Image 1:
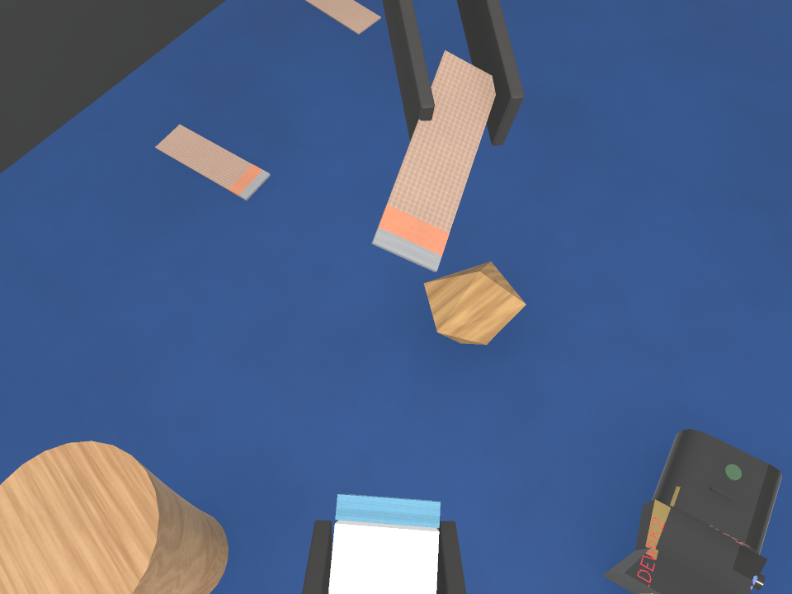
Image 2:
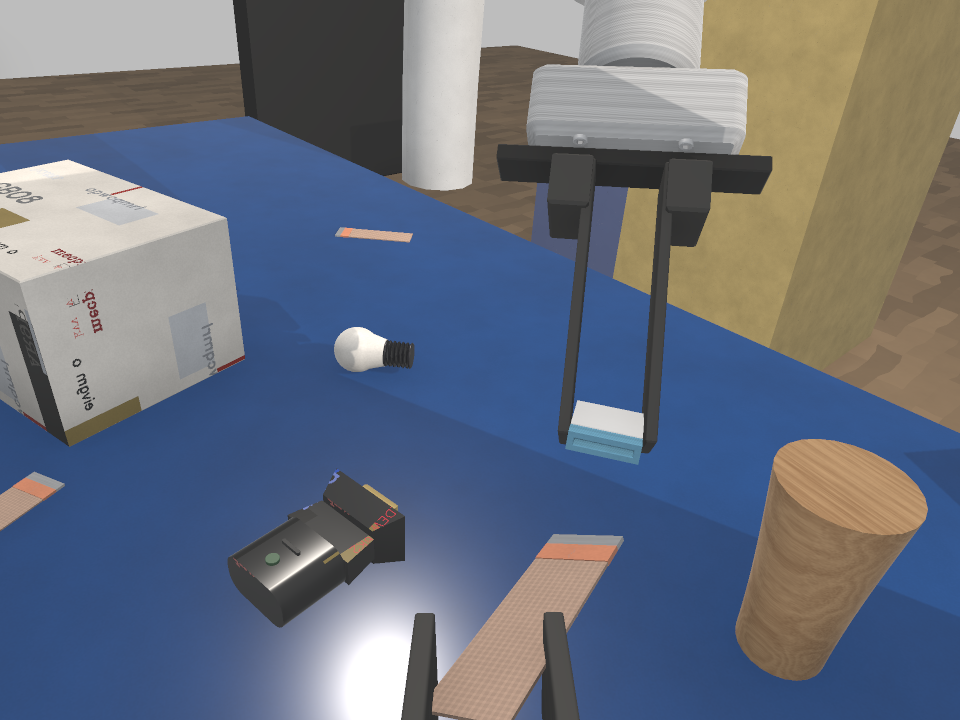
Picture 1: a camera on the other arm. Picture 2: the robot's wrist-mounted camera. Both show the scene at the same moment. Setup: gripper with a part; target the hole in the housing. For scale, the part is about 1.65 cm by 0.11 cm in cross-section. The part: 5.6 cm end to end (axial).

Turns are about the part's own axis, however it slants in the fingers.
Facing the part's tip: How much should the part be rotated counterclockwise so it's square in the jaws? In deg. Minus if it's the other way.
+15

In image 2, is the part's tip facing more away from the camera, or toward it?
Away

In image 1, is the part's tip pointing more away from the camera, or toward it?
Toward
